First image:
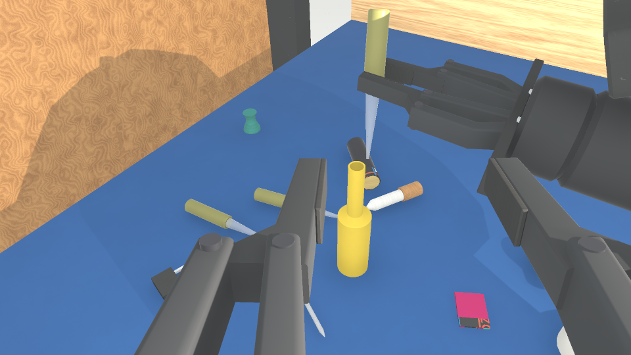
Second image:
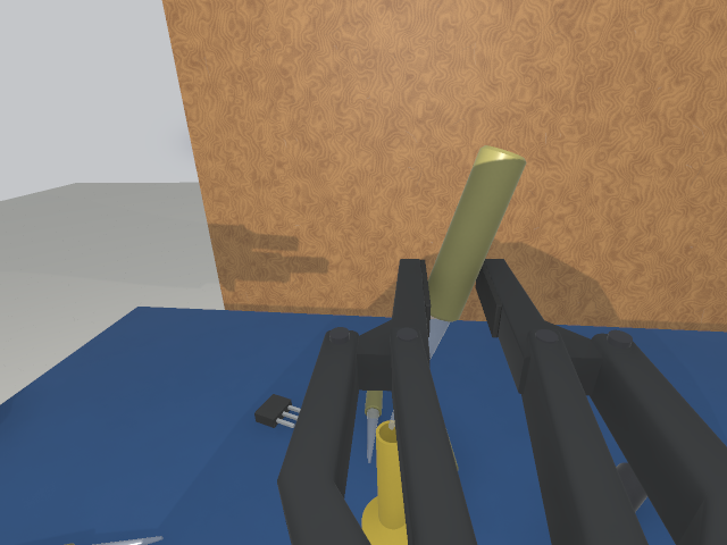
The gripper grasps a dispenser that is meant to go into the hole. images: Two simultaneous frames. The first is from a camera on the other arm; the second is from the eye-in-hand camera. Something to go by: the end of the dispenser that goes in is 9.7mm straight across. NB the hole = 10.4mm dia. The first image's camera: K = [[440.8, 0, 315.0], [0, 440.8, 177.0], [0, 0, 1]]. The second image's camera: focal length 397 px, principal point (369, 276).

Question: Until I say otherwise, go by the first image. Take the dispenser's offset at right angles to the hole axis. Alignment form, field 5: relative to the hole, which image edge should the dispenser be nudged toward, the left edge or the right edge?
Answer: Left edge
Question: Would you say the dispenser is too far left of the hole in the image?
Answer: No
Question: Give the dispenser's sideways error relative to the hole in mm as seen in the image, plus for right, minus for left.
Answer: +7.5 mm
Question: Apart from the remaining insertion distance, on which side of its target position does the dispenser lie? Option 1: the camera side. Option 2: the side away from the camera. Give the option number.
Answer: 1
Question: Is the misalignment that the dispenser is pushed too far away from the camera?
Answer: No
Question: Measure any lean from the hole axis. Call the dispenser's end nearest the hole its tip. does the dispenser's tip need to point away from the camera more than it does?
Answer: yes
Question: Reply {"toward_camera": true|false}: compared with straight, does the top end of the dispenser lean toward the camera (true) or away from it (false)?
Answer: {"toward_camera": false}
